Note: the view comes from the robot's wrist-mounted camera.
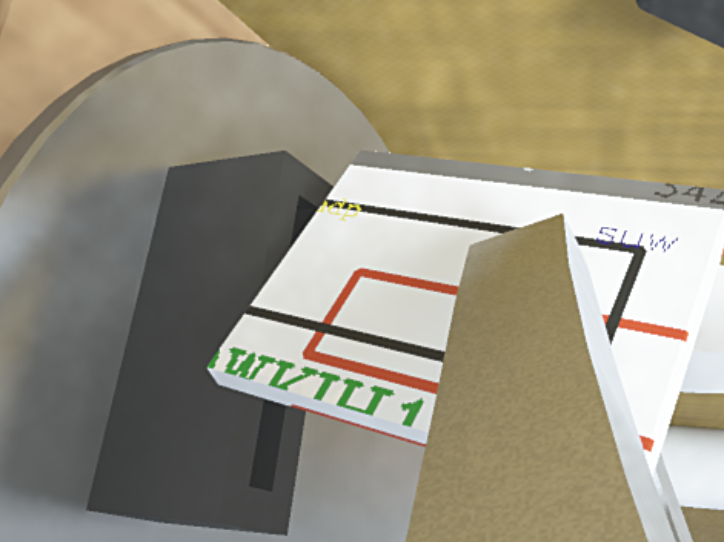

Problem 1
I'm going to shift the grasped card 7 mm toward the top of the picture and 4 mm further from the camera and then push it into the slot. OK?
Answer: No. That move goes the wrong way. Swing the grasped card's rear end 12° toward the top of the picture and 2° further from the camera, pivoting on its leading end. Twist it 23° anticlockwise, as seen from its rear end. Shift the grasped card 7 mm toward the bottom of the picture and 4 mm further from the camera. Then slide it straight in.
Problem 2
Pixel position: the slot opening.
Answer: (286, 335)
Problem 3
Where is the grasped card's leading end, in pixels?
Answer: (294, 256)
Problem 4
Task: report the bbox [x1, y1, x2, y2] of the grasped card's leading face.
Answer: [204, 149, 366, 383]
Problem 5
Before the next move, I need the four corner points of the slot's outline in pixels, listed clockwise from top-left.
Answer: (298, 194), (317, 207), (272, 492), (248, 486)
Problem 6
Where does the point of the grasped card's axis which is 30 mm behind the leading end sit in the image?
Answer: (661, 327)
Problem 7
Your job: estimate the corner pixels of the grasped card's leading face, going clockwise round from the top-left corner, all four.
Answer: (359, 149), (366, 167), (216, 383), (204, 366)
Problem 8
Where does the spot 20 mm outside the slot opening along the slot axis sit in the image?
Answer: (502, 329)
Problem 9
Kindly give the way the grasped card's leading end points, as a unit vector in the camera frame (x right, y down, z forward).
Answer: [-0.85, -0.09, 0.53]
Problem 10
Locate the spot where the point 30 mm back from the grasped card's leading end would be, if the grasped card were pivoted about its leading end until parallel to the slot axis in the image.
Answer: (667, 228)
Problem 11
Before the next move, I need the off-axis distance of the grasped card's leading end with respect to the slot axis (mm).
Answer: 7 mm
